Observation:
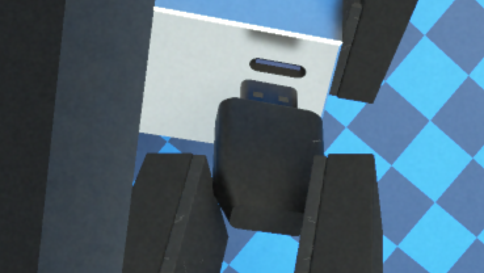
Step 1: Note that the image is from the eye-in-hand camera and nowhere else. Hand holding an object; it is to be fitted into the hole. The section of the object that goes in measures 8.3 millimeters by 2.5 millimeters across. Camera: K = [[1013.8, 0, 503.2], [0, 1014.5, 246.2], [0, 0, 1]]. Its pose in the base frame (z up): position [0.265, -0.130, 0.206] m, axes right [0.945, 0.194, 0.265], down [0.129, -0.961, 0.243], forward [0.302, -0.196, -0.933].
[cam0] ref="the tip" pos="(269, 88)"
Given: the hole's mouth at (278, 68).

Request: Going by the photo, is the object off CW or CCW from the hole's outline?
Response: It's off 3° CW.
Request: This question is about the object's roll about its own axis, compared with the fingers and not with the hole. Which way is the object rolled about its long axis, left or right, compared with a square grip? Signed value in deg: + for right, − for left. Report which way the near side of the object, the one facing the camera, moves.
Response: 20
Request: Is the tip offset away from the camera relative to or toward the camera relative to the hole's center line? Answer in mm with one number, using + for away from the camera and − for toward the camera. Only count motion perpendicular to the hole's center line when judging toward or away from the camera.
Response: -0.8
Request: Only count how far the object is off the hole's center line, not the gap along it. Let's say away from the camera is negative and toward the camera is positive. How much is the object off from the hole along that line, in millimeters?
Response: +0.8 mm
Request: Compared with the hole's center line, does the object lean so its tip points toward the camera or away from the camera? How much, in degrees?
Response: away, 4 deg
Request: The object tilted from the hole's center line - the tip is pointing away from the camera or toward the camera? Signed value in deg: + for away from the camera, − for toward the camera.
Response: 4
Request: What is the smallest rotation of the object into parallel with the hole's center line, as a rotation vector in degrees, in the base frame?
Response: [4, -2, -2]
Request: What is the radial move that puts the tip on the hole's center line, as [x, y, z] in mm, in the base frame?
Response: [1.1, -0.5, -0.4]
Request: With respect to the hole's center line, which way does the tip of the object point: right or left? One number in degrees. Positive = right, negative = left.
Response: -3
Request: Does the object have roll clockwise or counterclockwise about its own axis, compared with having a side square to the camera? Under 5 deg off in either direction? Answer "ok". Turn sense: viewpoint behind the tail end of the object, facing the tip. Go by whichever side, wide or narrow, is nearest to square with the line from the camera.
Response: clockwise
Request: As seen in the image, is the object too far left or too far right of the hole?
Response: Too far left
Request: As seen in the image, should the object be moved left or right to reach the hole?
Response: Right
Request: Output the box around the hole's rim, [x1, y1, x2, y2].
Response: [249, 58, 306, 78]
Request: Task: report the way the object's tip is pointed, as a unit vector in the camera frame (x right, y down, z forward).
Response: [-0.15, -0.75, 0.65]
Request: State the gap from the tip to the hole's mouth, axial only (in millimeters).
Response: 5.4 mm
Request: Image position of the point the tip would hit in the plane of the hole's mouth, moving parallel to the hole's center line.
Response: (271, 63)
